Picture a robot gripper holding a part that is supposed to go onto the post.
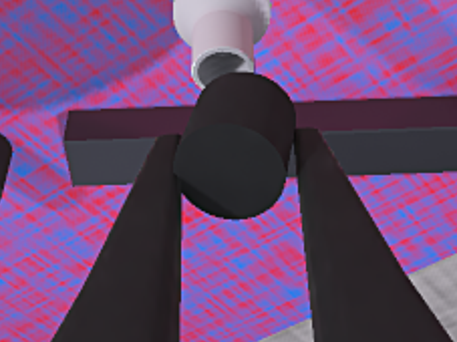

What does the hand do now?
Swing the part's back end 10° right and 13° away from the camera, pivoting on its leading end. Shift the part 3.5 mm left and 1.5 mm towards the camera. Then guide it straight on.
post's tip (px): [223, 72]
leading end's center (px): [245, 116]
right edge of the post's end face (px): [255, 71]
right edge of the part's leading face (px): [296, 118]
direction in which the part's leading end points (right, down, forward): [0.15, -0.43, 0.89]
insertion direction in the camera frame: [-0.03, -0.62, 0.78]
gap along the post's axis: 10.1 mm
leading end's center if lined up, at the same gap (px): [224, 110]
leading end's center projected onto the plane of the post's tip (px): [243, 77]
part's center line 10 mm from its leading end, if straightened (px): [247, 158]
